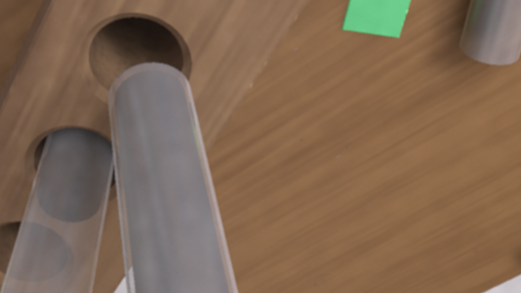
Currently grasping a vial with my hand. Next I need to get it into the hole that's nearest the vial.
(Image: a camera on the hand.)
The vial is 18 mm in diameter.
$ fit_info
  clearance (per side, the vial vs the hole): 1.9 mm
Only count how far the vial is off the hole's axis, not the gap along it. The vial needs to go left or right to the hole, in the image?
Left
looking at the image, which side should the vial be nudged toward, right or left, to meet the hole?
left
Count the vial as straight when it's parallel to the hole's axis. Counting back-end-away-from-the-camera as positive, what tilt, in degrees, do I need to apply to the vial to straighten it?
-3 degrees
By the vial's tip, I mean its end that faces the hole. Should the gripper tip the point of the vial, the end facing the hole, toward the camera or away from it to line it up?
Away from it
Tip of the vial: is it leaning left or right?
Left.
